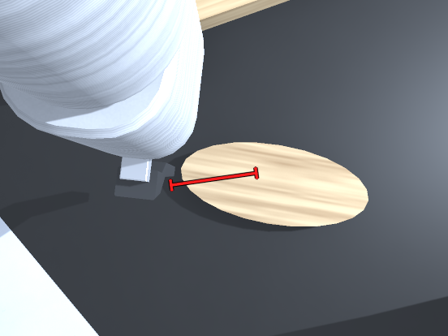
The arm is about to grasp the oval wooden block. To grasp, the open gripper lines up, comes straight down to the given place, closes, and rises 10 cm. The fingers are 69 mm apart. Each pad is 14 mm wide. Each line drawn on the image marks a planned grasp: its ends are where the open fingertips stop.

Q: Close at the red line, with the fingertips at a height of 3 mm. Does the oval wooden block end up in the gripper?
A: No
